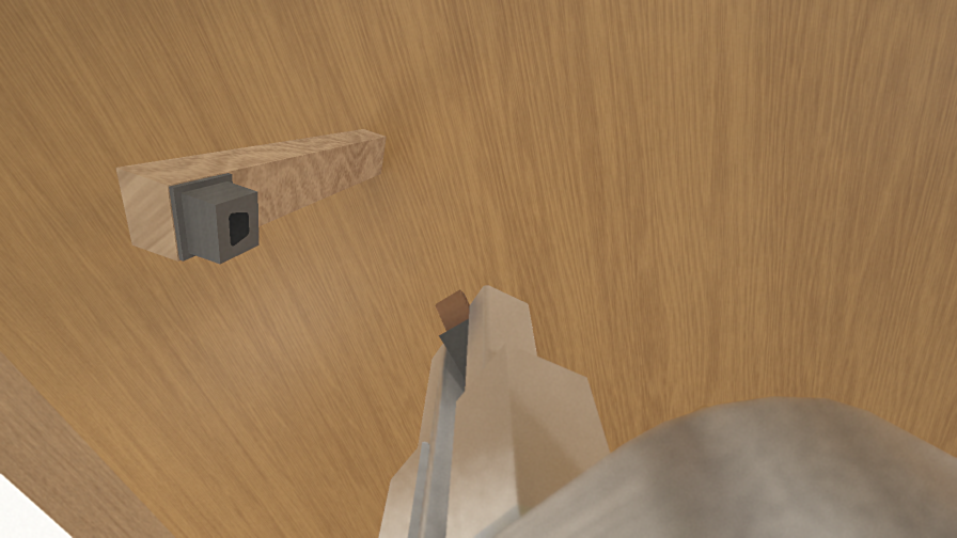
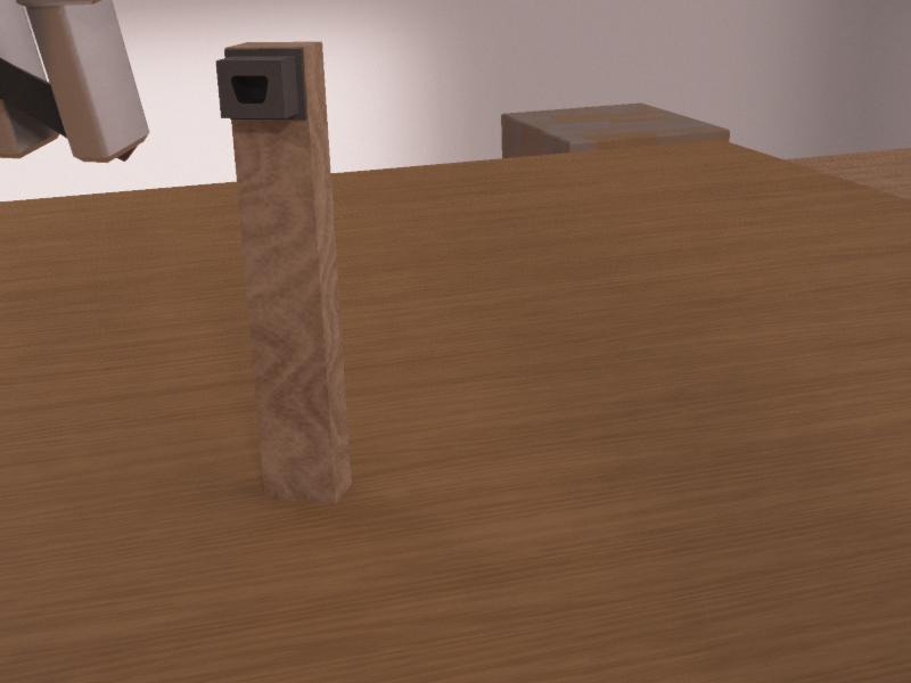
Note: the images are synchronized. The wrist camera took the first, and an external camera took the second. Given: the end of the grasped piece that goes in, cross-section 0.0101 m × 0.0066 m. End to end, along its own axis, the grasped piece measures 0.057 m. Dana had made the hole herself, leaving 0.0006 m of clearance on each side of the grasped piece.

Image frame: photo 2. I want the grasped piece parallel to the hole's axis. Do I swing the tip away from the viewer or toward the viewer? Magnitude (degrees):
Away, 22 deg

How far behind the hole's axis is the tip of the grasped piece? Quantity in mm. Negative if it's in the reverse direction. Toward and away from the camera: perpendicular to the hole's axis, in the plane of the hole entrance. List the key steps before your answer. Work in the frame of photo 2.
Photo 2: tip at (126, 146), hole at (250, 89)
Photo 1: tip at (451, 298), hole at (239, 227)
Let g be the gap along the axis, d the offset away from photo 2's camera, and s the offset downward in photo 2
s ≈ 3.3 mm
In photo 2 it looks 31.8 mm out along the axis: 0.41 g + 0.91 d - 0.01 s = 31.8
In photo 1 it looks 59.3 mm out along the axis: 0.8 g + 0.46 d + 0.37 s = 59.3
Solving: g = 70.8 mm, d = 3.1 mm
Answer: +3.1

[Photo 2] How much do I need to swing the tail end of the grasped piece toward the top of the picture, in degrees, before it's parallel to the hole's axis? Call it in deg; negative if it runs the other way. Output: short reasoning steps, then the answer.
Tip at (126, 146)
30 mm back along its center line: (14, 85)
If it were straight, that would be at (58, 171)
The difference has a component of 96.7 px toward the top of the picture
At about 4.8 px/mm, that's 96.7 / 4.8 = 20.1 mm
Its tail end leans asin(20.1 / 30) = 42° that way, so its tip points toward the bottom of the picture
Answer: -42

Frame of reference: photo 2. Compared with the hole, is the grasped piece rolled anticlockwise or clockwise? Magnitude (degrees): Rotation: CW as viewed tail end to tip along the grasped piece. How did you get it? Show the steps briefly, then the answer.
Across its tip, its midline runs from (119, 158) to (133, 135)
Matched to the hole, that would run from (122, 158) to (130, 134)
So it's rolled about 21° clockwise
Answer: Clockwise, 21 deg

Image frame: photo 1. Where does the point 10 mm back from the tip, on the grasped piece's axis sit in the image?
(464, 326)

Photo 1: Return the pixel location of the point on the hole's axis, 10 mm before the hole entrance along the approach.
(268, 237)

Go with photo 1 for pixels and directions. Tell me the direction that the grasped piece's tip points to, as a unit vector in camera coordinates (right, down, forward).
[-0.42, -0.85, 0.32]

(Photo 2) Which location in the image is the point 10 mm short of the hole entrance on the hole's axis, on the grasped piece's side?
(236, 94)

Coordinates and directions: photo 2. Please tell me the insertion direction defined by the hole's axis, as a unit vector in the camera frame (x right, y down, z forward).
[0.25, -0.32, 0.92]

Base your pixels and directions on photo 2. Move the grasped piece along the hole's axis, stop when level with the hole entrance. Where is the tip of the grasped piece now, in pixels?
(245, 103)

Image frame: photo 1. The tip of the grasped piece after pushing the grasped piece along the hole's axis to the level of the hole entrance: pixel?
(249, 227)

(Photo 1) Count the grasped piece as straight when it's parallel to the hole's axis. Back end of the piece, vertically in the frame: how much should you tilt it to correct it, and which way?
44°, up

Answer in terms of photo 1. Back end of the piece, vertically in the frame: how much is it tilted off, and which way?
44°, down
